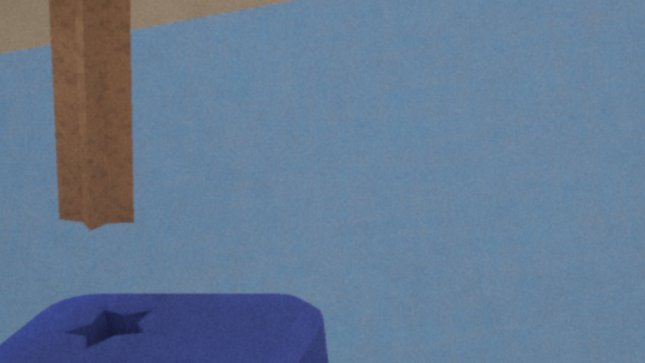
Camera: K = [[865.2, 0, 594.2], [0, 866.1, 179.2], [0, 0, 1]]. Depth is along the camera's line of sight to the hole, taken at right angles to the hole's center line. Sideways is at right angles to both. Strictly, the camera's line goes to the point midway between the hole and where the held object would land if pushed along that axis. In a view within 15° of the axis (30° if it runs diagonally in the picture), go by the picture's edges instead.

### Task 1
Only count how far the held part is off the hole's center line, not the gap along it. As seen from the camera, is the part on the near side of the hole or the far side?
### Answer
far
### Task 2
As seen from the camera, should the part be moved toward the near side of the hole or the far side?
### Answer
near
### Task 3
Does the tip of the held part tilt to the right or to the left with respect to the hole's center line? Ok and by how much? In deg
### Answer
8° left
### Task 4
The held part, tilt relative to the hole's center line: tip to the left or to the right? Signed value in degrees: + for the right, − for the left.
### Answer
-8
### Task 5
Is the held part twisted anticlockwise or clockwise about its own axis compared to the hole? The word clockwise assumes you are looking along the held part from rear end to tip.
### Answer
Anticlockwise
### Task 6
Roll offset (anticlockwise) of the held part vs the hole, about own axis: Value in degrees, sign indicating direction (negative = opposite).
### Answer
14
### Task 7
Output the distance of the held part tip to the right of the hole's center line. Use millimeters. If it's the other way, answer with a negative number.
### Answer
1.2
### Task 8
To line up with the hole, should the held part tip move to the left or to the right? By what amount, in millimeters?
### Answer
1.2 mm left
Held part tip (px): (99, 216)
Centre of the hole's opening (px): (110, 324)
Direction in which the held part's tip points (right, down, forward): [-0.16, 0.93, 0.32]
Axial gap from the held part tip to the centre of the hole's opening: 11.7 mm
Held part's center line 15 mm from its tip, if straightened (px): (74, 94)
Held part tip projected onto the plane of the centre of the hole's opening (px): (117, 303)
